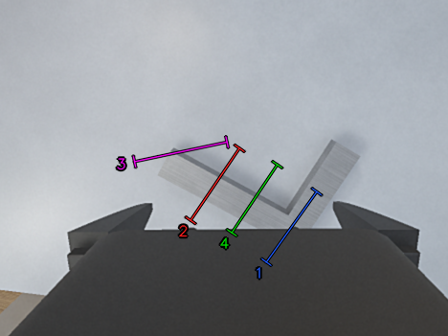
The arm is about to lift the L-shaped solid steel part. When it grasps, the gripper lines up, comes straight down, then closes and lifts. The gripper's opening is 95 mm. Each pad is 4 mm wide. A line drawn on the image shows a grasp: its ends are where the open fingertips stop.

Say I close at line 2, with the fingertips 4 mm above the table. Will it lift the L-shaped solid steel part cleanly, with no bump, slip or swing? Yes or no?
No
